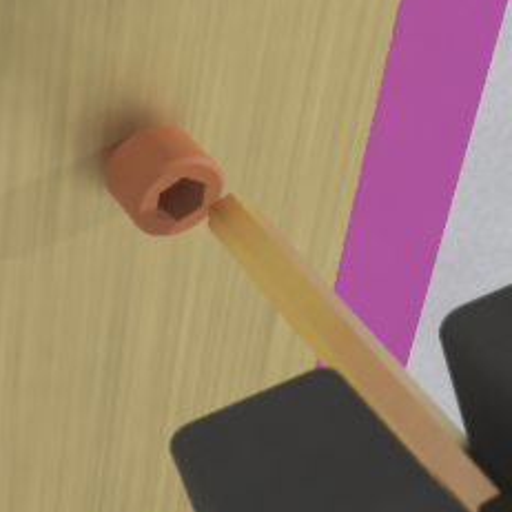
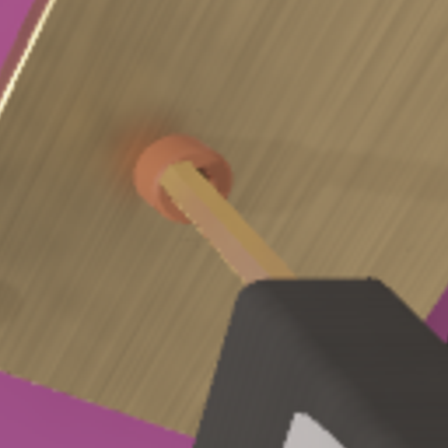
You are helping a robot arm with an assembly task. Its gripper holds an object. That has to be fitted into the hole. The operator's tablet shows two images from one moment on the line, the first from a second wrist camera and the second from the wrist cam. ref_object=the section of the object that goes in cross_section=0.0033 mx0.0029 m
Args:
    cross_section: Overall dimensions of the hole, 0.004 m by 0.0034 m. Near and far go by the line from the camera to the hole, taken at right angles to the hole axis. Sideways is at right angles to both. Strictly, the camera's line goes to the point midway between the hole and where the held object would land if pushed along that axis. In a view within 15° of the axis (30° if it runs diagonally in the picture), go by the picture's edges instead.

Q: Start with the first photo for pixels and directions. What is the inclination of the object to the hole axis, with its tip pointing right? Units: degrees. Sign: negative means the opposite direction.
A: +0.8
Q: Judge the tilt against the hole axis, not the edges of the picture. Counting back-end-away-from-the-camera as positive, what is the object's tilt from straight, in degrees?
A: -11.3 degrees
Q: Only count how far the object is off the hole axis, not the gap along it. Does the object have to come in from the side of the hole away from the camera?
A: Yes
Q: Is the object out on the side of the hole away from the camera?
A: Yes
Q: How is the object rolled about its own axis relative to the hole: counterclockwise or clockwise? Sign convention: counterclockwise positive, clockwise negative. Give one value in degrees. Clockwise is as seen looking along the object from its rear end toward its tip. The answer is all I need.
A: +0.5
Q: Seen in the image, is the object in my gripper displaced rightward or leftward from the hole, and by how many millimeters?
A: Rightward, 1.8 mm
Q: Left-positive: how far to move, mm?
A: 1.8 mm
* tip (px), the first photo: (227, 212)
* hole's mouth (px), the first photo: (180, 200)
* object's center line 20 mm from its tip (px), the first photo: (349, 351)
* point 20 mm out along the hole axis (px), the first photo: (328, 367)
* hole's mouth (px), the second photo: (194, 187)
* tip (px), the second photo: (177, 176)
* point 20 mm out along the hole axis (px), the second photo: (298, 265)
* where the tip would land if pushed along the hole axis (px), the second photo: (169, 171)
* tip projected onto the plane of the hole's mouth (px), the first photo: (215, 199)
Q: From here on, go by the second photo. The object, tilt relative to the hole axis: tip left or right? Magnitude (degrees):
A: left, 4.2 degrees
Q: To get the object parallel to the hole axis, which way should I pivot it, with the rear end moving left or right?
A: left
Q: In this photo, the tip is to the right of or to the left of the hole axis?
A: left
